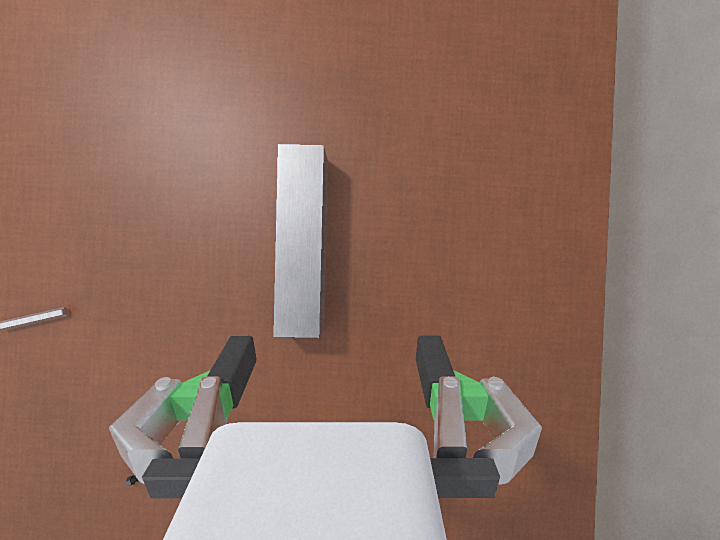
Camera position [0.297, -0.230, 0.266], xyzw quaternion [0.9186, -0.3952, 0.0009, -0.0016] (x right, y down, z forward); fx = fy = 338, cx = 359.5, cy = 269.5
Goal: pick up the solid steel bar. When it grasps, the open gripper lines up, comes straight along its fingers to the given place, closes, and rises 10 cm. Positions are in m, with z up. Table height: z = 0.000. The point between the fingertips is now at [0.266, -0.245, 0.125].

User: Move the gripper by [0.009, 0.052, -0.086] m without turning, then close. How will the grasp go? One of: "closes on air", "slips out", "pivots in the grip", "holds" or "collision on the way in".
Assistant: closes on air

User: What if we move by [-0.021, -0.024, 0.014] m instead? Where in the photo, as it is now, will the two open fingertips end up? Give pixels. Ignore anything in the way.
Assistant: [251, 441] and [429, 440]

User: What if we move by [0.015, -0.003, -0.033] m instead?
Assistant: [298, 316] and [429, 316]

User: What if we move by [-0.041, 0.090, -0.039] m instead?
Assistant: [101, 271] and [227, 271]

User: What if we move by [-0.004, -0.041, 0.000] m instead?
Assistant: [321, 423] and [482, 423]
